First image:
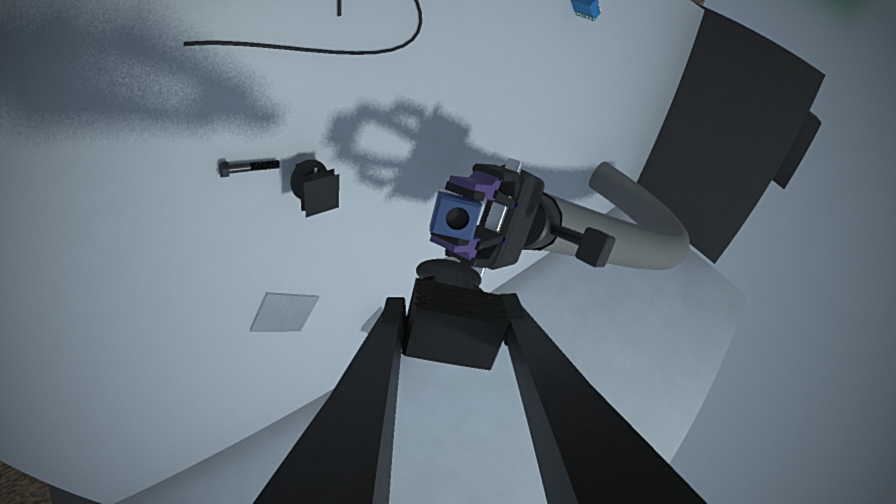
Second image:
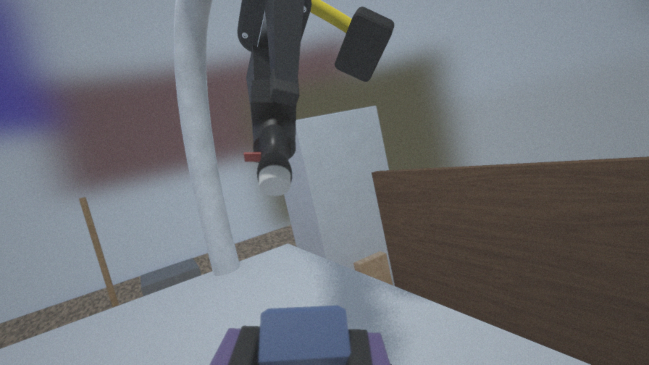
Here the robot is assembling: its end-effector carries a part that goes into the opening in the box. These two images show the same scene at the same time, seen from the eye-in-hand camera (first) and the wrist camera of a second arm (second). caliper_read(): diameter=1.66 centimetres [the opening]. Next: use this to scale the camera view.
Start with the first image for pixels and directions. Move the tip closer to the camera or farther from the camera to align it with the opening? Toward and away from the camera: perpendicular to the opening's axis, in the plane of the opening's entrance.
closer

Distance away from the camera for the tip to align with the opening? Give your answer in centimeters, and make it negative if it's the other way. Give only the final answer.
-0.62

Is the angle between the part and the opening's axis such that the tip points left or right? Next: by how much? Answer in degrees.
right, 2°
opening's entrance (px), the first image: (457, 218)
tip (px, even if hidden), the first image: (448, 269)
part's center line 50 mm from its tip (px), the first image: (453, 321)
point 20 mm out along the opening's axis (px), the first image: (460, 227)
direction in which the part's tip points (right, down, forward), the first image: [-0.04, -0.37, 0.93]
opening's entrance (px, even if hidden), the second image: (303, 317)
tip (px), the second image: (274, 187)
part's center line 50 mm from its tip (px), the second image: (274, 119)
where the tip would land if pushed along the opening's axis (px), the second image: (272, 326)
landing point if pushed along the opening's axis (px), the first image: (442, 231)

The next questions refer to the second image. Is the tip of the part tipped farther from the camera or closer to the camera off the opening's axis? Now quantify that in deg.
closer, 1°
